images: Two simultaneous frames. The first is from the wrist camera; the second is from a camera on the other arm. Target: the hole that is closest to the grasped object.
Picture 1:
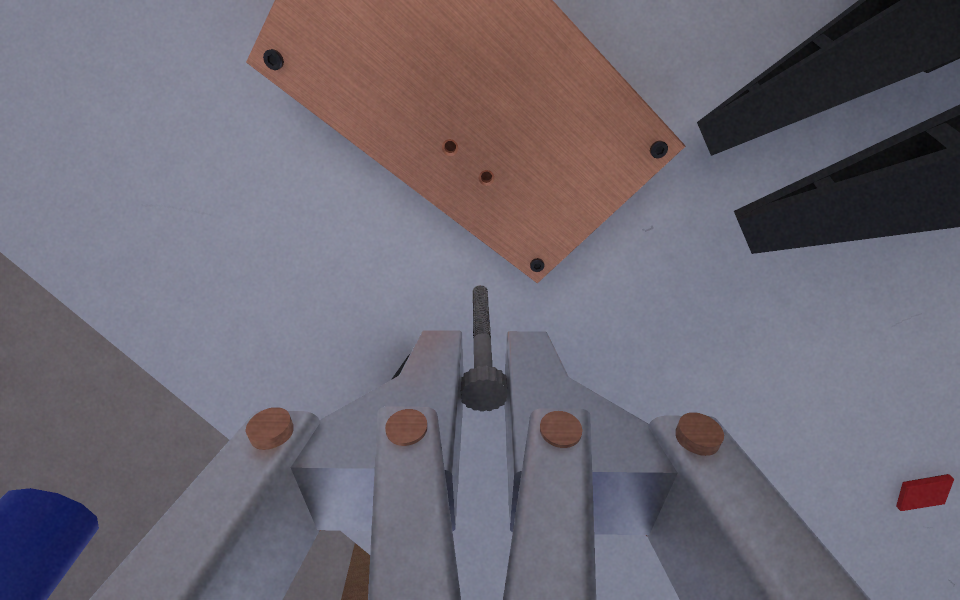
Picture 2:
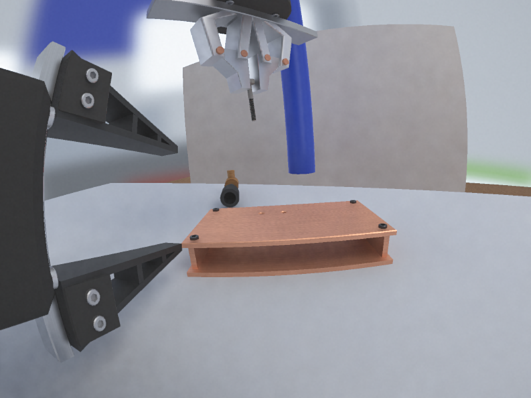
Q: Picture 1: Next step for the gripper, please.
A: Swing the grasped object's tail end 2 degrees to the left and 3 degrees toward the viewer, pivoting on its leading end. Move the grasped object 1 mm to the right and 3 mm toward the viewer. Then push it straight in.
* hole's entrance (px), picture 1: (486, 178)
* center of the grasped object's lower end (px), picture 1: (480, 291)
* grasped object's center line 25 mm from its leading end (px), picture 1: (484, 393)
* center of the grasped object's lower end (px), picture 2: (254, 120)
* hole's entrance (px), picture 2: (261, 213)
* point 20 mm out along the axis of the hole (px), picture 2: (259, 181)
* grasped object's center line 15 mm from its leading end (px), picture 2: (250, 96)
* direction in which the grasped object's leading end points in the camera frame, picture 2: [0.13, 0.97, 0.21]
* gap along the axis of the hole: 56 mm
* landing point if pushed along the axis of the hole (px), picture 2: (260, 211)
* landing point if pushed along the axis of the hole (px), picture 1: (482, 187)
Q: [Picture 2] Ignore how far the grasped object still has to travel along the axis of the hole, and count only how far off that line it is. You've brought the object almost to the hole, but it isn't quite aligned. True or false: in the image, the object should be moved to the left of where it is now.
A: False
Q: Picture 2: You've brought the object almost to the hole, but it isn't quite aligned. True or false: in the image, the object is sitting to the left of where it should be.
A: True
